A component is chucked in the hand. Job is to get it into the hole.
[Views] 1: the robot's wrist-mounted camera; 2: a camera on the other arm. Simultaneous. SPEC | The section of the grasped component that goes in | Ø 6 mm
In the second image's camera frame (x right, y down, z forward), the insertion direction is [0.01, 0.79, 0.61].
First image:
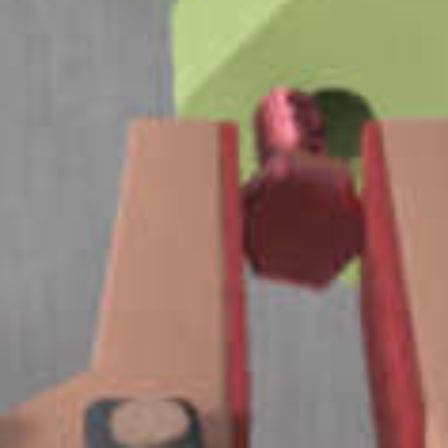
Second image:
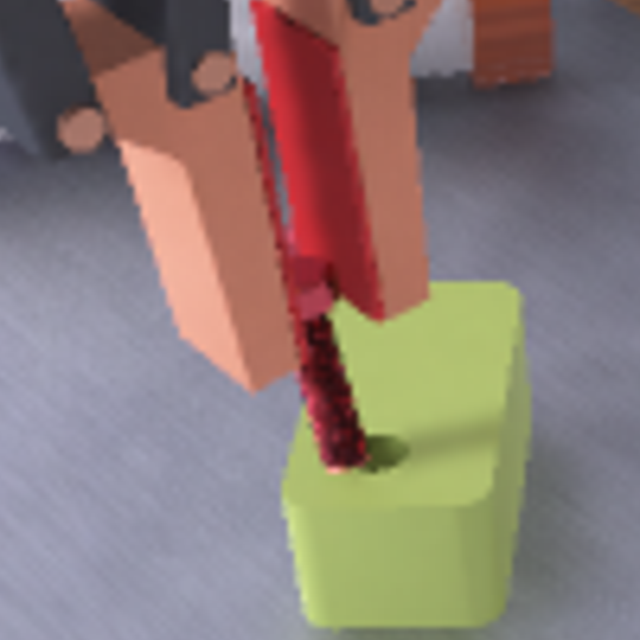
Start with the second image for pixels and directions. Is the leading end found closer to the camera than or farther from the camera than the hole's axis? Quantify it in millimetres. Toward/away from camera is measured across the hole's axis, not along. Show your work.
The second image: leading end at (346, 459), hole at (378, 452)
The first image: leading end at (287, 119), hole at (332, 126)
Let g be the gap along the axis, d the offset away from the second image's camera, and s the offset to the right in the second image
s ≈ -4.0 mm
In the second image it looks -0.2 mm out along the axis: 0.78 g + 0.63 d + 0.01 s = -0.2
In the first image it looks -1.2 mm out along the axis: 0.48 g - 0.68 d + 0.56 s = -1.2
Solving: g = 0.7 mm, d = -1.1 mm
Answer: 1.1 mm closer

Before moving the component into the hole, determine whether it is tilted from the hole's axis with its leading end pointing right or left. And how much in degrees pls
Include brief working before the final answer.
Leading end at (346, 459)
20 mm back along its center line: (305, 321)
If it were straight, that would be at (325, 330)
The difference has a component of 17.7 px left
At about 8.52 px/mm, that's 17.7 / 8.52 = 2.1 mm
Its rear end leans asin(2.1 / 20) = 6° that way, so its leading end points right
Answer: 6 degrees right

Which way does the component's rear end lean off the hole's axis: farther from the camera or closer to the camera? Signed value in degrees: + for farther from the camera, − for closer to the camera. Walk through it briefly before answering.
Leading end at (346, 459)
20 mm back along its center line: (305, 321)
If it were straight, that would be at (325, 330)
The difference has a component of 13.8 px farther from the camera
At about 4.9 px/mm, that's 13.8 / 4.9 = 2.8 mm
Its rear end leans asin(2.8 / 20) = 8° that way, so its leading end points closer to the camera
Answer: 8
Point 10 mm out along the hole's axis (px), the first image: (341, 184)
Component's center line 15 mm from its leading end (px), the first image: (295, 178)
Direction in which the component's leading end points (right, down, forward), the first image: [0.00, -0.22, 0.98]
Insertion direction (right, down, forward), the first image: [-0.02, -0.38, 0.92]
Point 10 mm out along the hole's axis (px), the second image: (368, 390)
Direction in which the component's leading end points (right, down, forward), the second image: [0.15, 0.84, 0.52]
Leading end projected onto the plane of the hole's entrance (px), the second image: (347, 462)
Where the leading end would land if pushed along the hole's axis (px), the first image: (286, 115)
